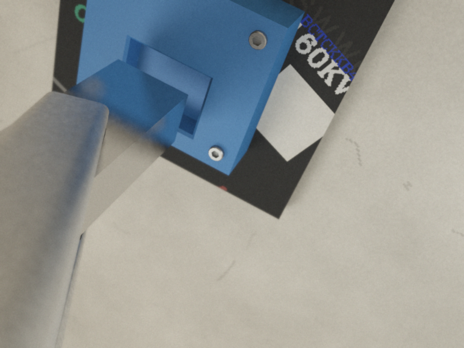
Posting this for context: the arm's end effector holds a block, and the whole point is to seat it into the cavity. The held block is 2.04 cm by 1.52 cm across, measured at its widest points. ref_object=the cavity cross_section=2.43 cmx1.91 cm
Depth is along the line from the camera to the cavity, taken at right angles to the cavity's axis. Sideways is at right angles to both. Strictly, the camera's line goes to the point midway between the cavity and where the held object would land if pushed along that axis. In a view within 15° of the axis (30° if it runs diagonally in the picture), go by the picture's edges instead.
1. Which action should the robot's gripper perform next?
It's lined up and straight, so guide it straight in.

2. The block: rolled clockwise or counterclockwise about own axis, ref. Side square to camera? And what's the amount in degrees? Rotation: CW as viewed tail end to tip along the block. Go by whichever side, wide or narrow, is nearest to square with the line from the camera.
Counterclockwise, 31°
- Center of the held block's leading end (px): [147, 100]
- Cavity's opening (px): [161, 89]
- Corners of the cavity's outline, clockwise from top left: [129, 38], [209, 79], [191, 136], [117, 98]
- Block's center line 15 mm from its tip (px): [116, 125]
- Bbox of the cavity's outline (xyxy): [117, 38, 209, 136]
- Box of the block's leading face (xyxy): [110, 58, 189, 140]
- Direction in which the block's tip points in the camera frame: [0.37, -0.51, 0.77]
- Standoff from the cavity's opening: 7.7 mm
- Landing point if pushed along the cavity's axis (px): [162, 89]
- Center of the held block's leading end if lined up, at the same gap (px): [146, 100]
